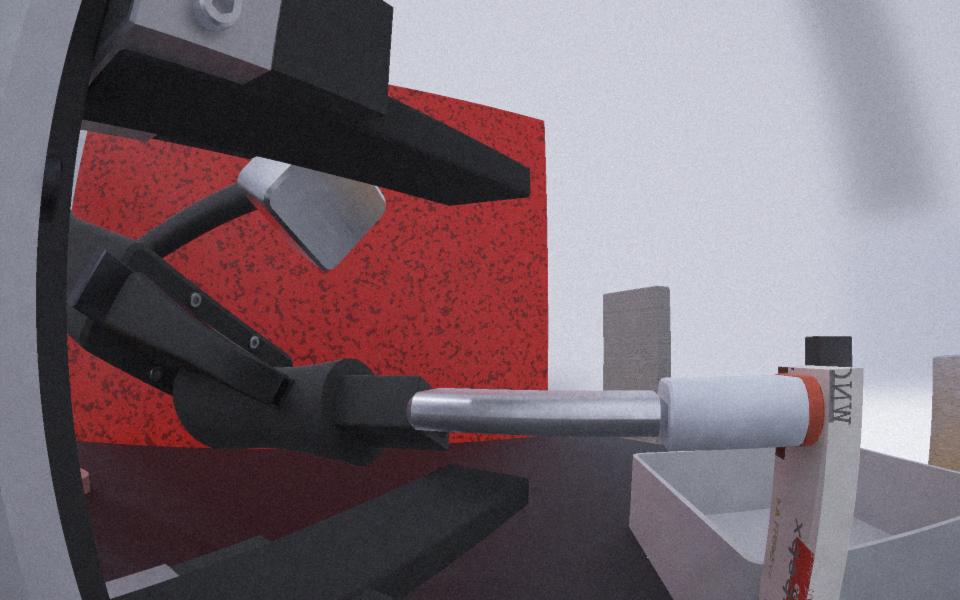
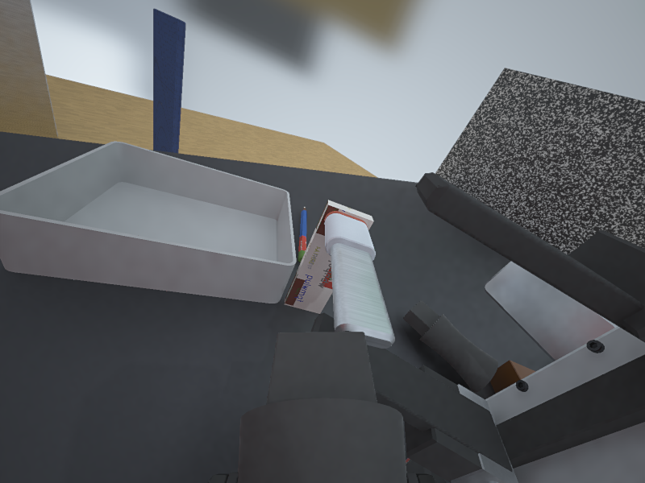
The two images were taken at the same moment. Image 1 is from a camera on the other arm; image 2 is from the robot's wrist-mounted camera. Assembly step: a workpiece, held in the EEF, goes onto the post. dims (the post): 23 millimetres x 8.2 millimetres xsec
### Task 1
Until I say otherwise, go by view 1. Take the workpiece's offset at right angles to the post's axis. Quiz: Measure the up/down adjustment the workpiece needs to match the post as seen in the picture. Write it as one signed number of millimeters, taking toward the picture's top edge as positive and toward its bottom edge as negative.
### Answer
+2.1 mm
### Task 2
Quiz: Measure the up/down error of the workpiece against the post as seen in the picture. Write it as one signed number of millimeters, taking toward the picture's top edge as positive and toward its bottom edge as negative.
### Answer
-2.1 mm
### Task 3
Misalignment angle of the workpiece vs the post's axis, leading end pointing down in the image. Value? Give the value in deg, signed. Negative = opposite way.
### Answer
-2
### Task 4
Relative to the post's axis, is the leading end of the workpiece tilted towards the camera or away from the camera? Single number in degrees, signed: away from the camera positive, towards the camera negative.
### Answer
1
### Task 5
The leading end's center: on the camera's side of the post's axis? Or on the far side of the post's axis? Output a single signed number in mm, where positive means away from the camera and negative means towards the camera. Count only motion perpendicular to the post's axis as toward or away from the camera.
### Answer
15.7
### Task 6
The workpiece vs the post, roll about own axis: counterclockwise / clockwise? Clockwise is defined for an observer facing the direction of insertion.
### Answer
Counterclockwise
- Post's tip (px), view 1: [423, 407]
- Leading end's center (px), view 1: [435, 416]
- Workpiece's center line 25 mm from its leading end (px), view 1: [349, 413]
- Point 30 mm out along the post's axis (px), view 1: [312, 399]
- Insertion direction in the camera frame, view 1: [0.97, -0.02, -0.25]
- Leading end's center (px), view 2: [321, 343]
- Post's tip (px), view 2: [366, 340]
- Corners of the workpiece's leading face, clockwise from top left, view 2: [277, 332], [364, 330], [360, 353], [281, 354]
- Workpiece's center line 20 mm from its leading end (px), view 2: [321, 413]
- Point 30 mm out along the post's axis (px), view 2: [385, 451]
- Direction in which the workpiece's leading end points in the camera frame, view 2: [-0.01, -0.58, 0.82]
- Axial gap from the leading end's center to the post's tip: 2.5 mm
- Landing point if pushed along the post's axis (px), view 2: [321, 336]
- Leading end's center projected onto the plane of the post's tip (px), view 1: [444, 416]
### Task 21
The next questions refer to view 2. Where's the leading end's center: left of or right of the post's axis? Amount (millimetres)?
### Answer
15.4 mm left
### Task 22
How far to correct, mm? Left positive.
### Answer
-15.4 mm
